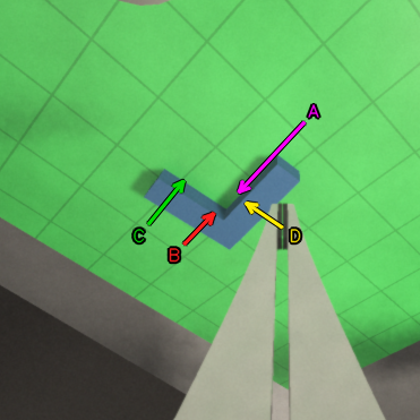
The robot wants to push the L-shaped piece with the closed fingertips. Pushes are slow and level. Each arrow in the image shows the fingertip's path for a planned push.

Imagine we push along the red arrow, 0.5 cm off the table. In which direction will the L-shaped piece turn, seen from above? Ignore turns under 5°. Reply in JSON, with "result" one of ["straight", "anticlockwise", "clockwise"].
{"result": "straight"}
